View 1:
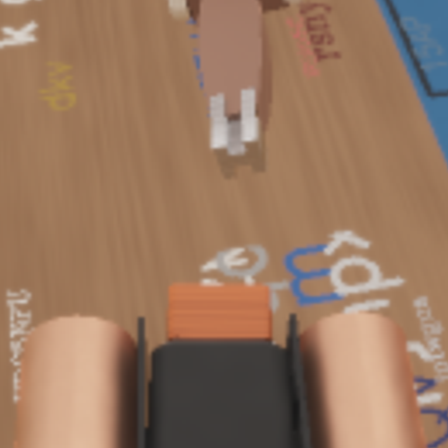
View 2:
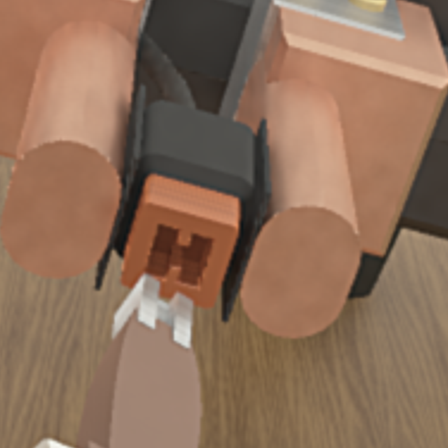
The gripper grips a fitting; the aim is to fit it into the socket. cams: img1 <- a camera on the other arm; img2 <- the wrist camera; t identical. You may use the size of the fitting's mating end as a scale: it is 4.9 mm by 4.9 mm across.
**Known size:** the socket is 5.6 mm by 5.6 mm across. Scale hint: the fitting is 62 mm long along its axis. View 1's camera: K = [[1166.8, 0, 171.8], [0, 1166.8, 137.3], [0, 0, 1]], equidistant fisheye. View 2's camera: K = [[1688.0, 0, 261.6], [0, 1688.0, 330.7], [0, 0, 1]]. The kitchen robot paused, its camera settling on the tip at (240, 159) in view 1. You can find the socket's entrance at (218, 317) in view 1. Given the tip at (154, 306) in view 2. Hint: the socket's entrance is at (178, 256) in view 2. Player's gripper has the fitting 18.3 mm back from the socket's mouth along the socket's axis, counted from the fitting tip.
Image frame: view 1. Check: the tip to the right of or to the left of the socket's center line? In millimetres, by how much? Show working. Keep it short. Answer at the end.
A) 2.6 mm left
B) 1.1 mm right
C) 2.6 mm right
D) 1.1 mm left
Tip at (240, 159), socket at (218, 317)
Gap along the axis ≈ 18.3 mm
Pushed straight in, it lands at (245, 290)
Its miss has a component of 27.6 px right
Scale that way ≈ 10.48 px/mm
Offset = 27.6 / 10.48 = 2.6 mm
Final answer: C
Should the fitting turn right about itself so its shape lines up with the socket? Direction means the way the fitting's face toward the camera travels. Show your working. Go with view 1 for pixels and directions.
Across its tip, its midline runs from (217, 164) to (262, 155)
Matched to the socket, that would run from (216, 159) to (263, 160)
So it's rolled about 17° left
Final answer: Yes
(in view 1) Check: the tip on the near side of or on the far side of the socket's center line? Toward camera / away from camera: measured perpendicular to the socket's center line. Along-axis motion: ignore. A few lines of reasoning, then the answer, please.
View 1: tip at (240, 159), socket at (218, 317)
View 2: tip at (154, 306), socket at (178, 256)
Let g be the gap along the axis, d the offset away from view 1's camera, and s the offset to the right in view 1
s ≈ 2.6 mm
In view 1 it looks 16.5 mm out along the axis: 0.77 g - 0.64 d + 0.01 s = 16.5
In view 2 it looks 4.6 mm out along the axis: 0.46 g + 0.86 d - 0.21 s = 4.6
Solving: g = 18.3 mm, d = -3.8 mm
Final answer: Near side
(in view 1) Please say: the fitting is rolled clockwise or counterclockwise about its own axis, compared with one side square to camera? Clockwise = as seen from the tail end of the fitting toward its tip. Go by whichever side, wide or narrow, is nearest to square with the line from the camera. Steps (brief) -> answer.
Across its tip, its midline runs from (217, 164) to (262, 155)
Square to the camera, that would run from (216, 160) to (263, 158)
So it's rolled about 12° clockwise
Final answer: Clockwise
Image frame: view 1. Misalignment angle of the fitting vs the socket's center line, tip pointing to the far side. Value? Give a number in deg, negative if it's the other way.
0
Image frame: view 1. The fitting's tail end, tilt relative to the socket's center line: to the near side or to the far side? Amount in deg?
0°
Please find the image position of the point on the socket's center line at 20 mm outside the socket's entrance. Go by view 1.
(216, 176)
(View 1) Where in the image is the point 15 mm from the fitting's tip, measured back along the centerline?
(236, 72)
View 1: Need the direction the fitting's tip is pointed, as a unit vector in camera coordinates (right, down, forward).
[-0.01, 0.66, -0.75]
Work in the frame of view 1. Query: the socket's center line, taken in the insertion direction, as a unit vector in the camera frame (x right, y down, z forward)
[-0.02, 0.66, -0.75]
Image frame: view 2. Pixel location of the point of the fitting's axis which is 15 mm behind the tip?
(143, 398)
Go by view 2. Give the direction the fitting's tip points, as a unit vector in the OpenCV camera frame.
[0.00, -0.49, 0.87]
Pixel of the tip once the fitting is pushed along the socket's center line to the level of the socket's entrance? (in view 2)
(166, 214)
